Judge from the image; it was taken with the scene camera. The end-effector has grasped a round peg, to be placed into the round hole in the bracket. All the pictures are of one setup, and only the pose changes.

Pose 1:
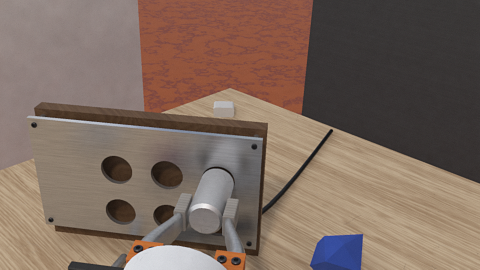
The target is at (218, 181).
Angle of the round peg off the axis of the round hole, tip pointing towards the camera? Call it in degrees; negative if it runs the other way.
0
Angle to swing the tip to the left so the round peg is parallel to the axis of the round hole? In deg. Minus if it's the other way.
0
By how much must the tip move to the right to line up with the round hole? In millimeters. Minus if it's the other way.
0
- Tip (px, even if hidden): (218, 181)
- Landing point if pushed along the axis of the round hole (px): (218, 181)
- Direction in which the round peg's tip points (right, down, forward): [0.14, -0.45, 0.88]

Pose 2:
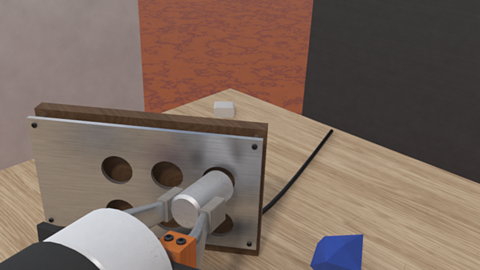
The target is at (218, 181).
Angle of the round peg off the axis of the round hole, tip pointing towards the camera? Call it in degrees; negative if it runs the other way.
-2
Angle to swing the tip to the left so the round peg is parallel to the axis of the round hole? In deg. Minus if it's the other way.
19
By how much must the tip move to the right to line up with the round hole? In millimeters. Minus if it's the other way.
-2
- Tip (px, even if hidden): (219, 185)
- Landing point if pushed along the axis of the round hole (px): (220, 181)
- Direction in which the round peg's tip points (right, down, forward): [0.43, -0.29, 0.85]

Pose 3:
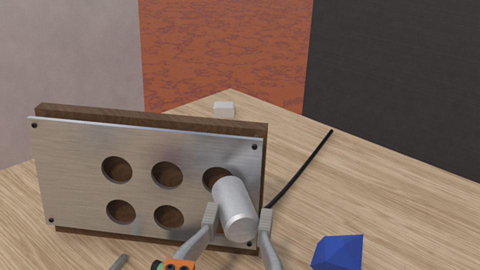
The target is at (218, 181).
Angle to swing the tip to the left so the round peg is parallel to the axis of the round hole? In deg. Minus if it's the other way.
-21
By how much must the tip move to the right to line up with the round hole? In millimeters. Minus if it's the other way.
-8
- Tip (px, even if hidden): (227, 188)
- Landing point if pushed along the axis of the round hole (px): (228, 184)
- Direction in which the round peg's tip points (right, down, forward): [-0.23, -0.46, 0.85]

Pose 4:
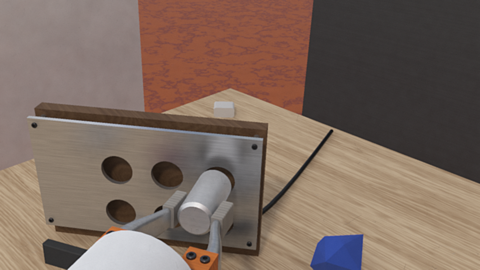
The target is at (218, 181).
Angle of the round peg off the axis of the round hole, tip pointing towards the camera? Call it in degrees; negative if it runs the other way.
-1
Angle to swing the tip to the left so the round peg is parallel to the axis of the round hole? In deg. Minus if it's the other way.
6
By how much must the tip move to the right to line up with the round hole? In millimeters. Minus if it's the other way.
1
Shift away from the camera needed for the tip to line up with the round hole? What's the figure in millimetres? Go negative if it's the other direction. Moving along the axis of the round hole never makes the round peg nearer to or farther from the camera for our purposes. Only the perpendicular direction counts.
4
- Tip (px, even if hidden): (215, 183)
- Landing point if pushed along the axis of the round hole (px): (217, 176)
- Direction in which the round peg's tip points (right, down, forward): [0.23, -0.39, 0.89]

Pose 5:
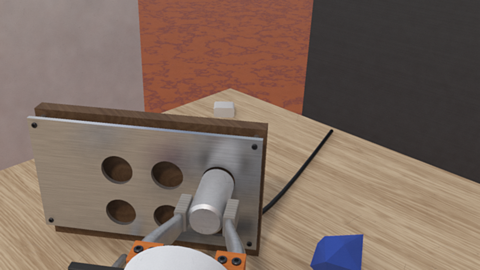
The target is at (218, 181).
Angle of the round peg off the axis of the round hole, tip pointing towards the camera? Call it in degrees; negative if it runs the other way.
0
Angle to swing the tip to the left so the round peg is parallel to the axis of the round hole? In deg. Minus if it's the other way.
0
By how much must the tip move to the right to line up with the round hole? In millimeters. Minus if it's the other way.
0
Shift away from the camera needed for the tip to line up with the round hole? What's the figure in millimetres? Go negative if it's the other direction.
0
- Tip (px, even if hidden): (218, 182)
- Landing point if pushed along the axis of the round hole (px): (218, 181)
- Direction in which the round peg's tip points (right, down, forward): [0.14, -0.45, 0.88]

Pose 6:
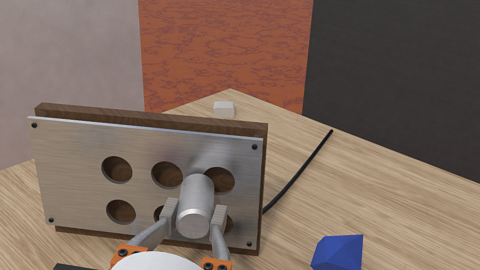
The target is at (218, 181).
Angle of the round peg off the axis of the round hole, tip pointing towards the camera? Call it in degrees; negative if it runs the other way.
-3
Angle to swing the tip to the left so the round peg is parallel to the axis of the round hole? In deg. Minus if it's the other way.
-9
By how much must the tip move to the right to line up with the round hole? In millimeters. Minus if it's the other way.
13
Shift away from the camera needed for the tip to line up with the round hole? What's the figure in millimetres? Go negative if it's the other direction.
-10
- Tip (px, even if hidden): (198, 186)
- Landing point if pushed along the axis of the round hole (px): (198, 184)
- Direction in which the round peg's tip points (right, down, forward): [-0.02, -0.45, 0.89]

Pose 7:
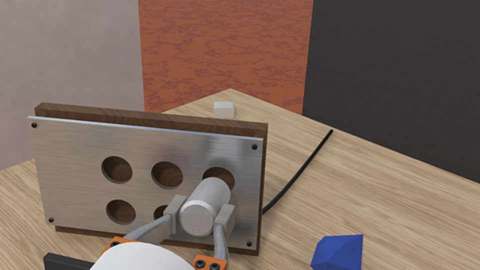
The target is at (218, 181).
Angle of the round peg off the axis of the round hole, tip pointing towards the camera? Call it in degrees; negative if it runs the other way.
-12
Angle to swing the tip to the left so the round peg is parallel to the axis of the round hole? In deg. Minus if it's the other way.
6
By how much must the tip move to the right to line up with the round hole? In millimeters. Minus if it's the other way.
0
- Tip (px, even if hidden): (214, 192)
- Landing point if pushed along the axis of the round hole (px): (218, 181)
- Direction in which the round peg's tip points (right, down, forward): [0.17, -0.24, 0.96]

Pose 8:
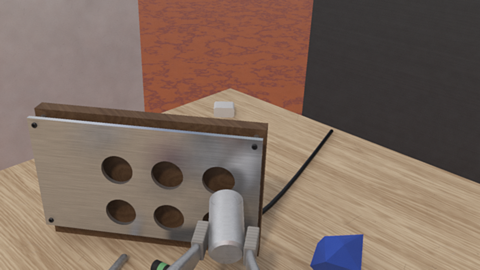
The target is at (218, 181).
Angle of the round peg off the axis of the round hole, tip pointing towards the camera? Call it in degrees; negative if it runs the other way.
10
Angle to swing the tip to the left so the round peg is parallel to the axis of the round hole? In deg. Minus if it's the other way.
-13
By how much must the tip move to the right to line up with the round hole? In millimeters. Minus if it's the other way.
-10
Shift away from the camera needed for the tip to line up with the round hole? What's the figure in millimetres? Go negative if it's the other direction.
-5
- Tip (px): (226, 199)
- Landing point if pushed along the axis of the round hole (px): (228, 190)
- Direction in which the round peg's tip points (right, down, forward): [-0.03, -0.64, 0.77]
